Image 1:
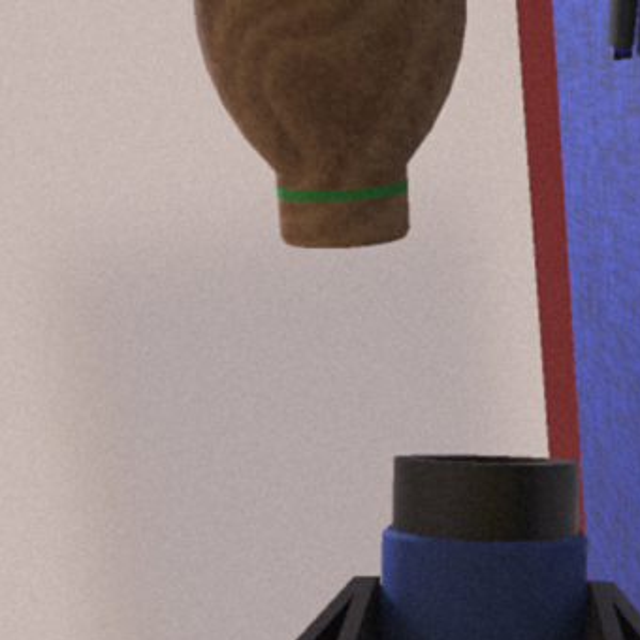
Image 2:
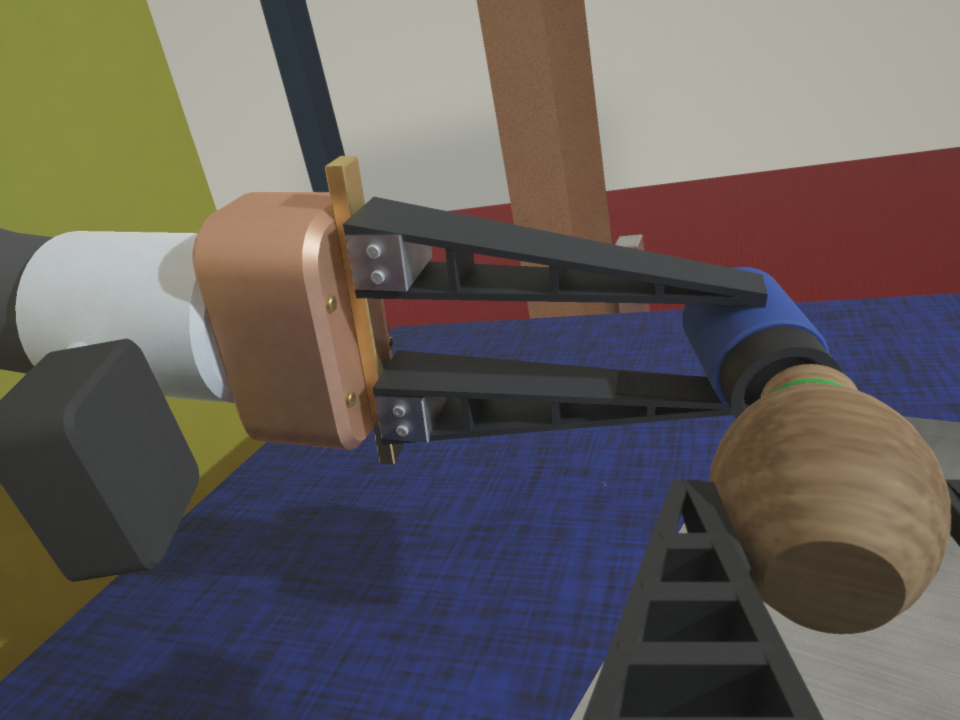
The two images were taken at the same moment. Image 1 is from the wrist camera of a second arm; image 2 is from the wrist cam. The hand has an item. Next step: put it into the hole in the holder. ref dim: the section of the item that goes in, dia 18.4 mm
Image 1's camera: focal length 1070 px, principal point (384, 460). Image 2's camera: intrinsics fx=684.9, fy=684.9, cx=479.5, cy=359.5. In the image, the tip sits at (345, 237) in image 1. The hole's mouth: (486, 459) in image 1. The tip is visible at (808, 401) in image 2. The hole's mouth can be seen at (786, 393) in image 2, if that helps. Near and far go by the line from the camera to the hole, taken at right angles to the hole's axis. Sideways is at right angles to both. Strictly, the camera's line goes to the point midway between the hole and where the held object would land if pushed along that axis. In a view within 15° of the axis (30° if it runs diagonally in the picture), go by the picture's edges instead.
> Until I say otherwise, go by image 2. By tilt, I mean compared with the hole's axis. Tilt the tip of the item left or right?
Left

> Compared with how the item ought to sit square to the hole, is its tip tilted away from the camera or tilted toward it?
Away from the camera

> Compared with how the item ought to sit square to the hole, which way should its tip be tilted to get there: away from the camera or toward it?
Toward it

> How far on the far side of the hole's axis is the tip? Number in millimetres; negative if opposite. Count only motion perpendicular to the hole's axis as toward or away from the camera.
-23.1

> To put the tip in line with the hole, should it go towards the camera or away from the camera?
away
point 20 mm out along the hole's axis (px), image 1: (489, 326)
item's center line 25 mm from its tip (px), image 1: (333, 49)
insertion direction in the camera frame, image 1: [-0.02, 1.00, 0.05]
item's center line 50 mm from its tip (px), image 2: (831, 586)
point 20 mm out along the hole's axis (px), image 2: (819, 442)
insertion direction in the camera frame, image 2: [0.00, -0.53, 0.85]
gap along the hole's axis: 31.5 mm
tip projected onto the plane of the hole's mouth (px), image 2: (755, 326)
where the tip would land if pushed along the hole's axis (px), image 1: (341, 458)
